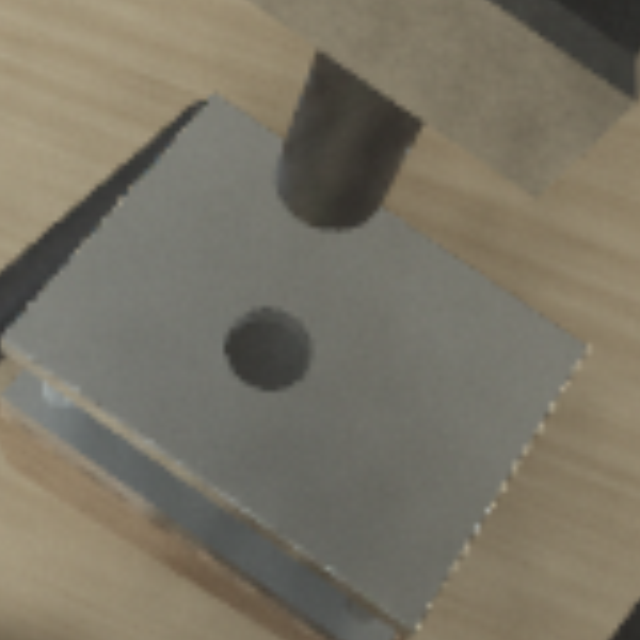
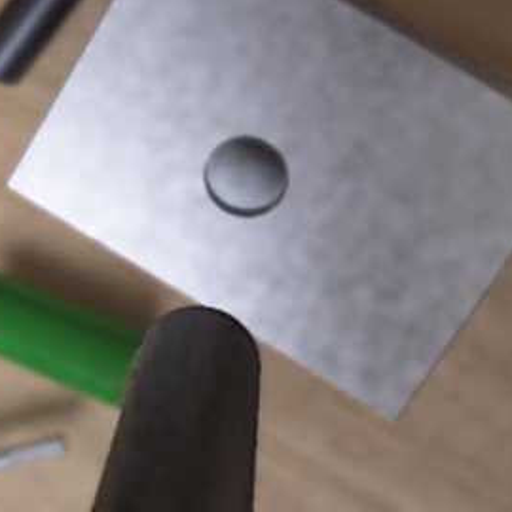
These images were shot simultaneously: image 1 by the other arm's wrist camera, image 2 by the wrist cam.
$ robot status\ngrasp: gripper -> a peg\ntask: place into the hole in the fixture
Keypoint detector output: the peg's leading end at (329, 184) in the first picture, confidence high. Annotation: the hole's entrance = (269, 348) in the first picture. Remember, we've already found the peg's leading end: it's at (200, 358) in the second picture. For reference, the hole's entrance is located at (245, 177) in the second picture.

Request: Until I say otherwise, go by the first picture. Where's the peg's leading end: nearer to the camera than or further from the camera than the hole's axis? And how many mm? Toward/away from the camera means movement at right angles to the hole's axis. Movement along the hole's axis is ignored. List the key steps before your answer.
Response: The first picture: tip at (329, 184), hole at (269, 348)
The second picture: tip at (200, 358), hole at (245, 177)
Let g be the gap along the axis, d the offset away from the first picture's camera, and s the offset to the right in the first picture
s ≈ -0.8 mm
In the first picture it looks 16.0 mm out along the axis: 0.36 g + 0.93 d + 0.01 s = 16.0
In the second picture it looks 16.0 mm out along the axis: 0.25 g - 0.96 d + 0.14 s = 16.0
Solving: g = 52.5 mm, d = -3.1 mm
Answer: Nearer, 3.1 mm
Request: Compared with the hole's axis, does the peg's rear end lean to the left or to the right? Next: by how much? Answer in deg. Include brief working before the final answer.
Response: Tip at (329, 184)
10 mm back along its center line: (350, 135)
If it were straight, that would be at (349, 134)
The difference has a component of 0.9 px to the right
At about 11.54 px/mm, that's 0.9 / 11.54 = 0.1 mm
Its rear end leans asin(0.1 / 10) = 1° that way, so its tip points to the left
Answer: Right, 1°
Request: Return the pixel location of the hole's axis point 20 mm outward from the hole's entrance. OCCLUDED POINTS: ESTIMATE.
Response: (294, 288)
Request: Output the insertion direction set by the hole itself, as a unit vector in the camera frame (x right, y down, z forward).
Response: [-0.23, 0.47, 0.85]
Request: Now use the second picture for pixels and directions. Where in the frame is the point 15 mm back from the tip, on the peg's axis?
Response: (185, 440)
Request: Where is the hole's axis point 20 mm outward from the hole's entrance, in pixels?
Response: (238, 221)
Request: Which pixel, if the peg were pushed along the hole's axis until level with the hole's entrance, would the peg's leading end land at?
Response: (232, 198)
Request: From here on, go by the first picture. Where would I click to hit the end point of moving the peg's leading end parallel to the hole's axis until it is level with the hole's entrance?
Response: (253, 369)
